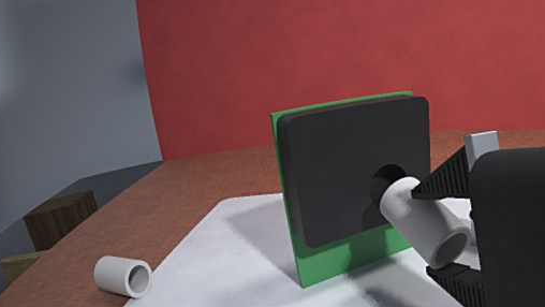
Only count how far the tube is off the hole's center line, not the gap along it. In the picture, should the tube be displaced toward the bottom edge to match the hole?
No
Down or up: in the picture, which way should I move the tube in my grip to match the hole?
up
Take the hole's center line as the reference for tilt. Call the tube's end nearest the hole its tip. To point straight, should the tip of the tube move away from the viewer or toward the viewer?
away
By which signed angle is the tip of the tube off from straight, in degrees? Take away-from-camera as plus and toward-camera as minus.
-11.8°
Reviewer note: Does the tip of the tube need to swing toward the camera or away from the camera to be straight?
The tip needs to swing 11.8° away from the camera.
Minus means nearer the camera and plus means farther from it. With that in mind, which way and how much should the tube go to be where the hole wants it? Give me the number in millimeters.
+6 mm
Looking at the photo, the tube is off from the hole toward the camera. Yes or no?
Yes
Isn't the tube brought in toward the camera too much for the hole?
Yes
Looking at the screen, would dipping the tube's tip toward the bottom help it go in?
Yes
